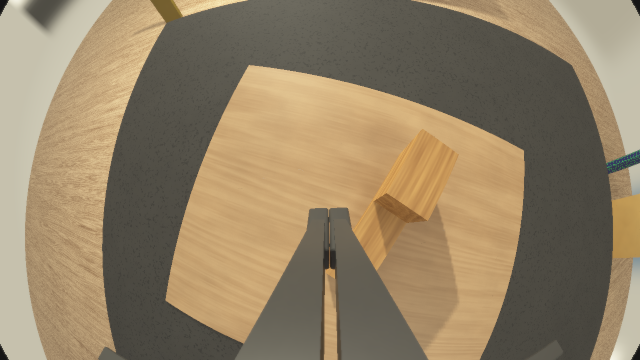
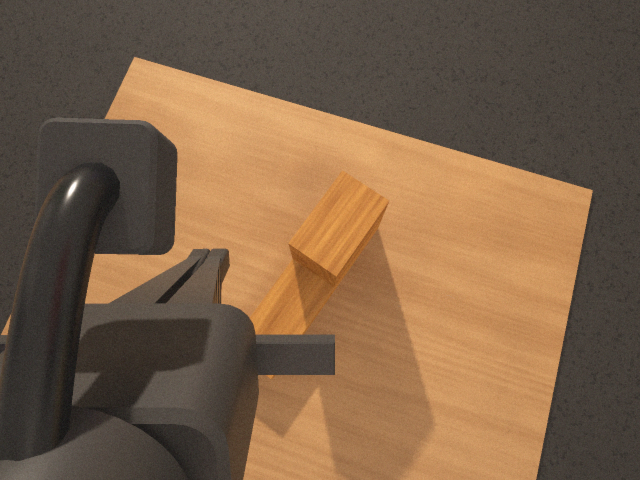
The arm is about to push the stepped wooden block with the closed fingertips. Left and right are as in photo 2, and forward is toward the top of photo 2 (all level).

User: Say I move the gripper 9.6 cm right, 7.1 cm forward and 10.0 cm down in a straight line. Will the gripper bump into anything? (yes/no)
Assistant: yes
